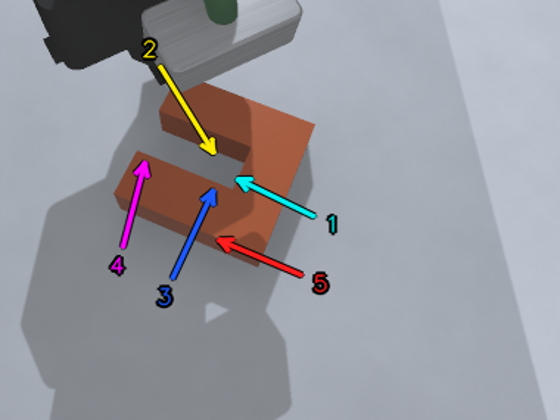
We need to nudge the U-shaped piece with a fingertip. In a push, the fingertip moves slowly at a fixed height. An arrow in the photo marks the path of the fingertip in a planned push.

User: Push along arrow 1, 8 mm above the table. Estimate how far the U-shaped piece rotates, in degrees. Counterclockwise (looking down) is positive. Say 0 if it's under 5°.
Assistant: 0

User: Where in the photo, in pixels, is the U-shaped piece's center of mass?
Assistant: (223, 169)

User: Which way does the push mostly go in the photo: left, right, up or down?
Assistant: left

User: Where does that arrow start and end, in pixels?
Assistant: From (313, 216) to (238, 179)
